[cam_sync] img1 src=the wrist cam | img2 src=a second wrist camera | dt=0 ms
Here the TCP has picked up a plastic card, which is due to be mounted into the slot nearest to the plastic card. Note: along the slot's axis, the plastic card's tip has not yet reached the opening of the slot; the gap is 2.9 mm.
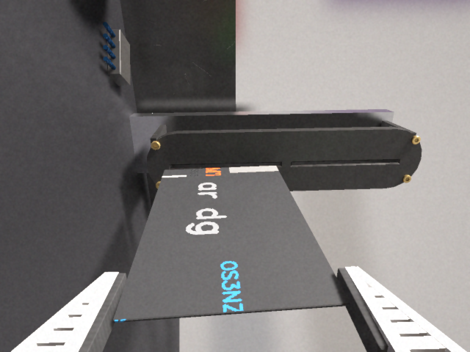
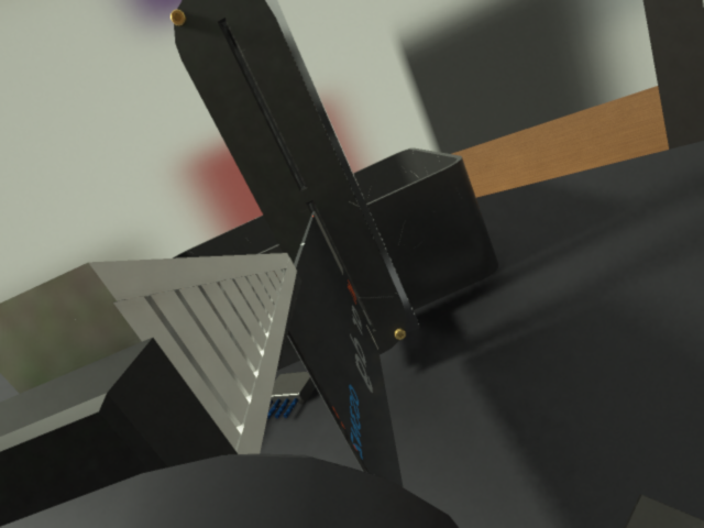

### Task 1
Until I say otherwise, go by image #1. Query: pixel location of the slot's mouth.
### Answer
[225, 165]
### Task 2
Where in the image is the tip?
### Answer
[220, 168]
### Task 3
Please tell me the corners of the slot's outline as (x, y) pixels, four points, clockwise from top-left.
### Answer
[171, 165], [278, 163], [278, 165], [172, 168]
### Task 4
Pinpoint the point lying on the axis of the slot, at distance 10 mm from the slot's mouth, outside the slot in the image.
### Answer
[226, 173]
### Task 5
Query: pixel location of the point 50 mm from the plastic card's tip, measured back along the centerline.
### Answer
[226, 225]
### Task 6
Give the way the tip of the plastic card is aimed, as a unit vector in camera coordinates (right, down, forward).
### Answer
[-0.08, -0.41, 0.91]
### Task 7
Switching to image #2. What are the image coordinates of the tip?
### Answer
[346, 278]
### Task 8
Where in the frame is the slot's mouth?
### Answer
[342, 270]
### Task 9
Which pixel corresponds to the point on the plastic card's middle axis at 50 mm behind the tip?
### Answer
[349, 345]
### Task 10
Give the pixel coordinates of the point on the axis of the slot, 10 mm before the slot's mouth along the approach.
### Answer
[342, 280]
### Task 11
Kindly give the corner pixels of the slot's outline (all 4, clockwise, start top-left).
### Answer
[309, 206], [313, 204], [372, 328], [369, 329]
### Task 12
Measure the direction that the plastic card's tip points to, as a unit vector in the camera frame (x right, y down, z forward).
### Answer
[-0.04, -0.30, 0.95]
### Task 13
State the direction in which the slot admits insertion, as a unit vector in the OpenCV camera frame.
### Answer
[-0.03, -0.33, 0.94]
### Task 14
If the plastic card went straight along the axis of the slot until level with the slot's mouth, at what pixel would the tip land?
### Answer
[346, 275]
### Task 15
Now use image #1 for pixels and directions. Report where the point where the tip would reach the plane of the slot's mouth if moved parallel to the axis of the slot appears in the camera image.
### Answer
[220, 166]
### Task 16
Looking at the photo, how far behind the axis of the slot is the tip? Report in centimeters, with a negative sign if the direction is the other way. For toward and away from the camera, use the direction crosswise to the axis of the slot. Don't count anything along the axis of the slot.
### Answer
0.0
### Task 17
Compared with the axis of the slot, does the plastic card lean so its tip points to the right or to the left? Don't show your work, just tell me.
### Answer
Left
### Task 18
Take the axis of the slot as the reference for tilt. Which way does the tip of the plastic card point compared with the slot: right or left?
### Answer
Left
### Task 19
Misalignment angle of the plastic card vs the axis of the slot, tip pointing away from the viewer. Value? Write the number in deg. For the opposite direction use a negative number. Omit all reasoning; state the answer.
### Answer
-1.3
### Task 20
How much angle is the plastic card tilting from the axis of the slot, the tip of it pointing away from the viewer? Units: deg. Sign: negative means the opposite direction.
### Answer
-1.3
